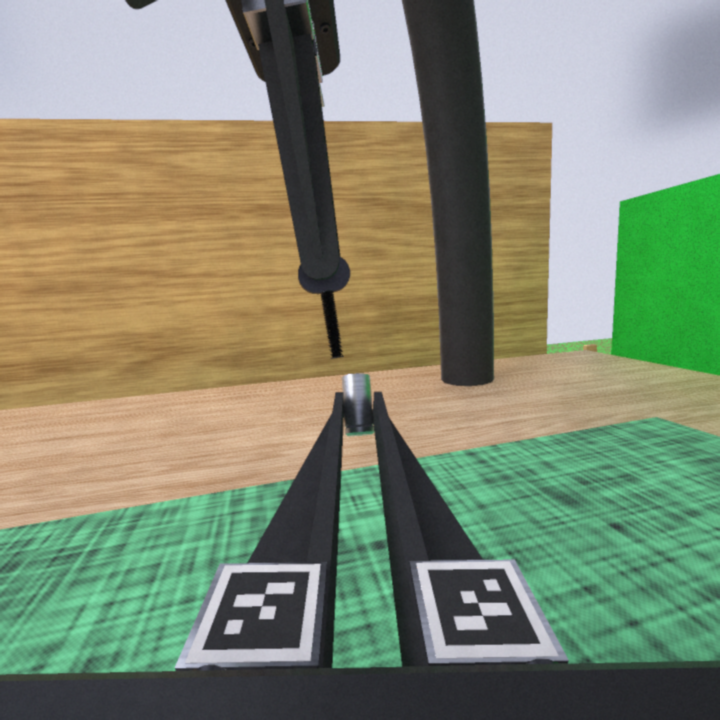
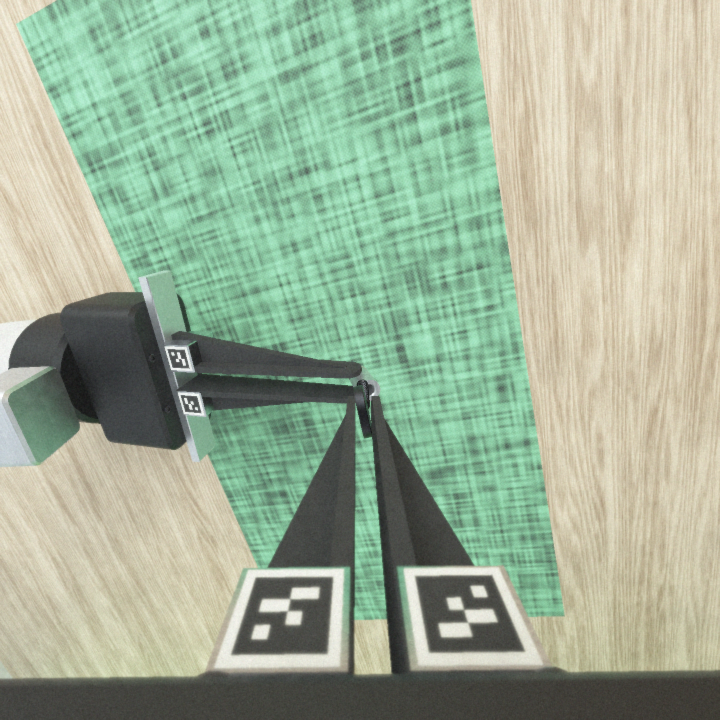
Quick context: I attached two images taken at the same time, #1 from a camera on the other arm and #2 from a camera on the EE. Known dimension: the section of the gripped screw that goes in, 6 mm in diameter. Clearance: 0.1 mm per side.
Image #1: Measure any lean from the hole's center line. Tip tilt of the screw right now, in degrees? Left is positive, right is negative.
-5°

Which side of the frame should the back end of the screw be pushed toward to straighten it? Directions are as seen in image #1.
Right

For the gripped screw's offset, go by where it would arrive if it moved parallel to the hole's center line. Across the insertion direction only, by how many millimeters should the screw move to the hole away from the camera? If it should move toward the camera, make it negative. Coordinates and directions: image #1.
+5.1 mm

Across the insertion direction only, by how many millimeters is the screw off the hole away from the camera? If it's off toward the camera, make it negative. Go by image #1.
-5.1 mm

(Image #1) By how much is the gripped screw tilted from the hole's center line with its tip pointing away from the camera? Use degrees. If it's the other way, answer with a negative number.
13

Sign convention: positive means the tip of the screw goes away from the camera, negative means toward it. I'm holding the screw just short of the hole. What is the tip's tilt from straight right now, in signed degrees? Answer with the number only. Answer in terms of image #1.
13
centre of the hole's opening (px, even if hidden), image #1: (355, 376)
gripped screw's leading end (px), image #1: (337, 358)
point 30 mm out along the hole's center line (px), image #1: (351, 310)
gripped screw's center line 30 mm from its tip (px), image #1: (326, 287)
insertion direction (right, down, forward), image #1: [0.07, 0.97, -0.25]
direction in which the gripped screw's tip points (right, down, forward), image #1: [0.16, 0.99, -0.01]
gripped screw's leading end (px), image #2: (362, 384)
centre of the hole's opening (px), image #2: (369, 390)
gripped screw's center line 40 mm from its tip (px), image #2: (363, 416)
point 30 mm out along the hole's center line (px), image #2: (387, 415)
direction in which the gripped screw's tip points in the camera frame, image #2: [-0.01, -0.25, 0.97]
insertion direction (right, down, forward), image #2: [-0.25, -0.31, 0.92]
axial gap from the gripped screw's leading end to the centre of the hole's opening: 7.4 mm
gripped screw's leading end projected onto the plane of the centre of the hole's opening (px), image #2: (358, 379)
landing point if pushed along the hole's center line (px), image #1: (338, 375)

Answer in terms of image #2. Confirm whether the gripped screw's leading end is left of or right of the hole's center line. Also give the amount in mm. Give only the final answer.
left, 5.7 mm

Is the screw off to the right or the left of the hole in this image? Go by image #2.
The left

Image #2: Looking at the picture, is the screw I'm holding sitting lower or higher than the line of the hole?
higher

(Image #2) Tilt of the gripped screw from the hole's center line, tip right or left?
right
